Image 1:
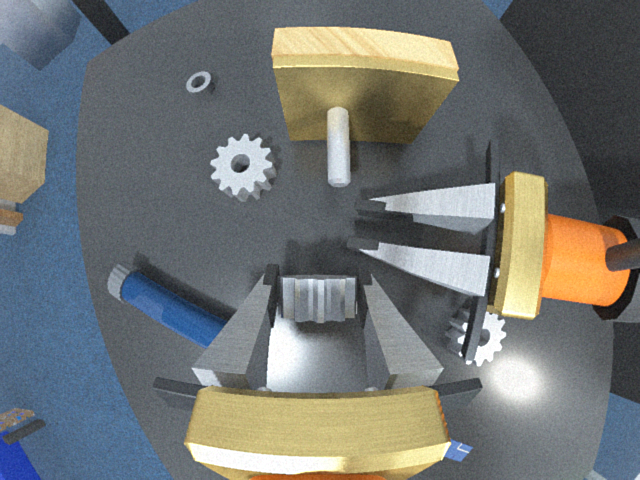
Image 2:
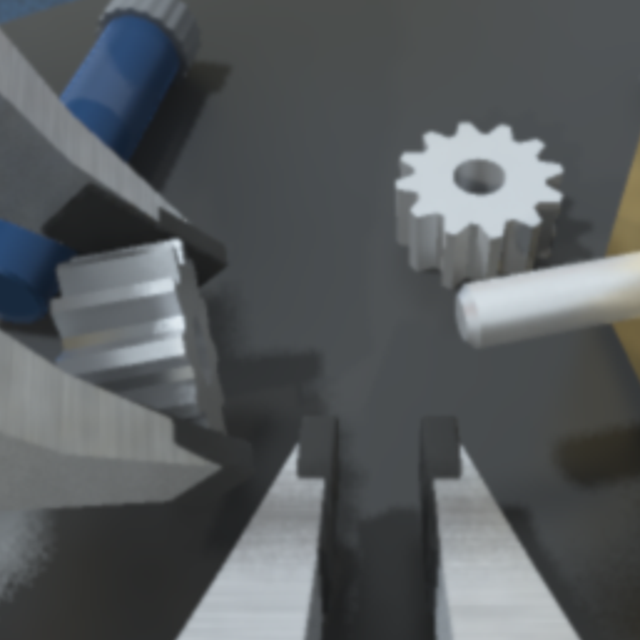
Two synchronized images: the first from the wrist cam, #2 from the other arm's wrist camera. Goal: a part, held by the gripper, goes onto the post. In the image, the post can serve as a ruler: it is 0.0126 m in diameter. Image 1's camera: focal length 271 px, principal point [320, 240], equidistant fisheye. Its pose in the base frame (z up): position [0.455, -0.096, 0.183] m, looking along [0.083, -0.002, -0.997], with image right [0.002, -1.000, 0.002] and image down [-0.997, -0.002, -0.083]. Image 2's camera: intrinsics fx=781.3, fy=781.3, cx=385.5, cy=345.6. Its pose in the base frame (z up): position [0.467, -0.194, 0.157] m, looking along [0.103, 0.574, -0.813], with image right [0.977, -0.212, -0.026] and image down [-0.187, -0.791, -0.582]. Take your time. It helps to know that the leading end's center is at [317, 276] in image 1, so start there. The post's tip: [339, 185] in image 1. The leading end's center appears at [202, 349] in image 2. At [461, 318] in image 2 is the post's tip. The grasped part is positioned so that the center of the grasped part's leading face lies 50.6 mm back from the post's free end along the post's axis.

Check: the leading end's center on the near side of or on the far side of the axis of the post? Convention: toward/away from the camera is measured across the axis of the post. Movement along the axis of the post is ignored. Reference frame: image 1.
Far side

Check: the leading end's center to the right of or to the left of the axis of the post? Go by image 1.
Left

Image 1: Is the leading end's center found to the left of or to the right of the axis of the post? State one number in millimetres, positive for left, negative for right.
12.0
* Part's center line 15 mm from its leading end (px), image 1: [317, 302]
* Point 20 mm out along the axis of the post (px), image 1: [339, 220]
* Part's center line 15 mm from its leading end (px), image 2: [127, 364]
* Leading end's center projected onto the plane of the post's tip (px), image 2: [443, 304]
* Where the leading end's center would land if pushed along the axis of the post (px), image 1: [318, 189]
